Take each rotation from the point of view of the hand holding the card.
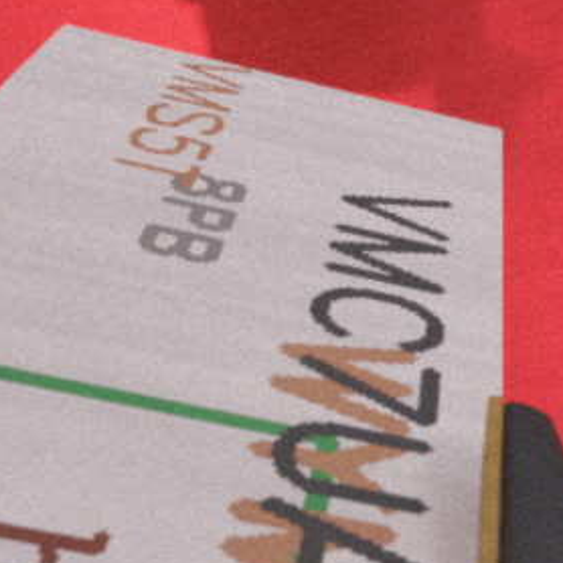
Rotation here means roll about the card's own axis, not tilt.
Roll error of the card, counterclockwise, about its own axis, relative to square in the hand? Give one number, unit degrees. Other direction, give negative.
-10
